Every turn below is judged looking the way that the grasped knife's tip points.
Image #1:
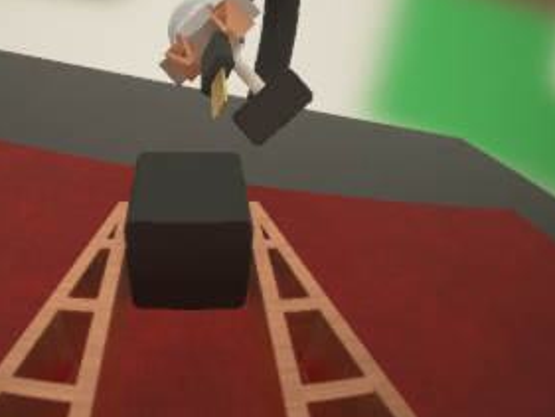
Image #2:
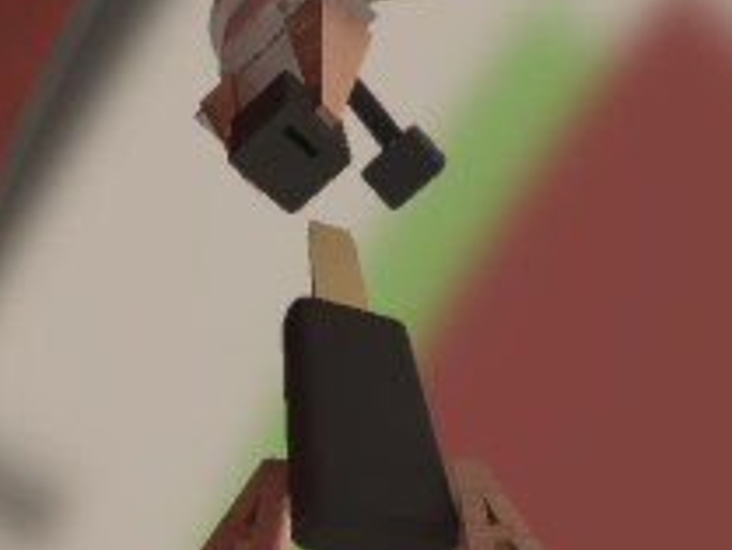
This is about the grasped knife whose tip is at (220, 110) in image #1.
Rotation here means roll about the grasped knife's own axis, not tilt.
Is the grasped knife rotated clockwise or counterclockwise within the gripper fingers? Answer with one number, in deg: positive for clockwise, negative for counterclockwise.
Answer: 21
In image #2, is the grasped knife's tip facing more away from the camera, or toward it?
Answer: away
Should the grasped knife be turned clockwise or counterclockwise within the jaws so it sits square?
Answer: counterclockwise
